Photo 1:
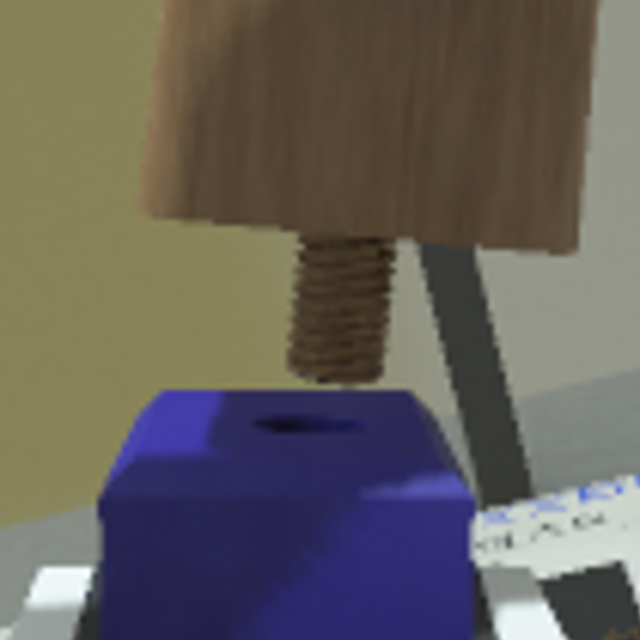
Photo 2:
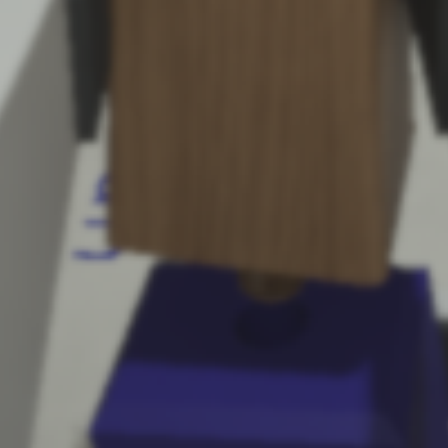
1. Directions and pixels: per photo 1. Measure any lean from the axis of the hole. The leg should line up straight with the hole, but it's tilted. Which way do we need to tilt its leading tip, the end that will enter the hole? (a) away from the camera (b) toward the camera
b
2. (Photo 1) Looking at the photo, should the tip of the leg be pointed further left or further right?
It should be pointed further right.
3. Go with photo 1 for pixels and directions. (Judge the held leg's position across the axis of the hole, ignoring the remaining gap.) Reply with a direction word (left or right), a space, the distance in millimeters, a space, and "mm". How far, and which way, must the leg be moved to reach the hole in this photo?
left 1.8 mm
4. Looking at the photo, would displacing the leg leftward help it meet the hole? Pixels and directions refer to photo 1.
Yes
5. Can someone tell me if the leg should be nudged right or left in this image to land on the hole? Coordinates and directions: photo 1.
It should be nudged left.
